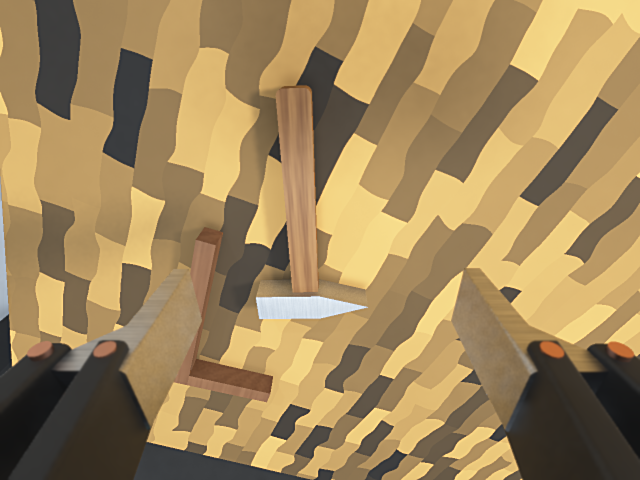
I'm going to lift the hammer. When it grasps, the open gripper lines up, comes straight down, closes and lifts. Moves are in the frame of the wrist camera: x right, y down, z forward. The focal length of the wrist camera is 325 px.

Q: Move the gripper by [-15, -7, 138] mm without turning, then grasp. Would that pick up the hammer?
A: Yes

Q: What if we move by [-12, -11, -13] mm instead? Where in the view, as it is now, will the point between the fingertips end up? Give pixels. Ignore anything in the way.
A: [287, 266]

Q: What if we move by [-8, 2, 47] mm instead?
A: [308, 282]

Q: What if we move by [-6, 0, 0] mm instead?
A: [307, 296]

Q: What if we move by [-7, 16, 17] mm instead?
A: [307, 327]
